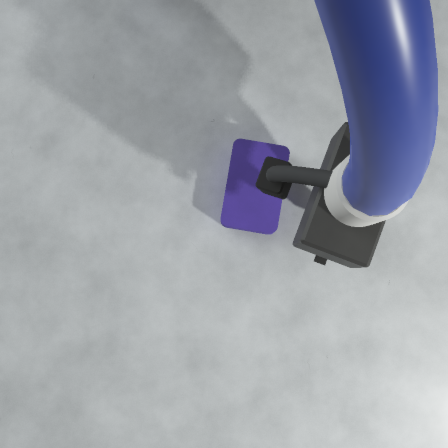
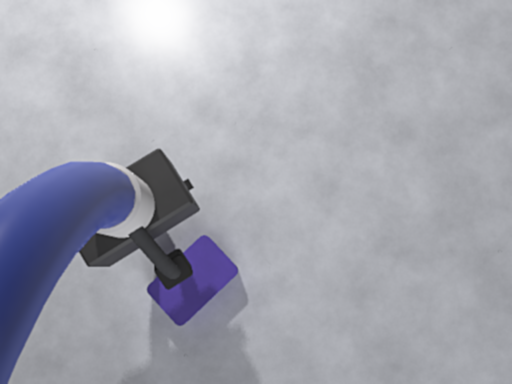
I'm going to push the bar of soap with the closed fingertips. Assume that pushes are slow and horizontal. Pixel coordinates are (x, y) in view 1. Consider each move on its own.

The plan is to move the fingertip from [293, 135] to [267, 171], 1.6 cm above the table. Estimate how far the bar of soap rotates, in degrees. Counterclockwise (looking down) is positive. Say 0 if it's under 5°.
0

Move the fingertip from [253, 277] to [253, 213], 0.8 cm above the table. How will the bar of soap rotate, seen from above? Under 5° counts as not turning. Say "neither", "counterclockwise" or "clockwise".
neither

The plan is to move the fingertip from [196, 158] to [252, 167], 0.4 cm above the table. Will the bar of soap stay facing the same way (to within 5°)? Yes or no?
No
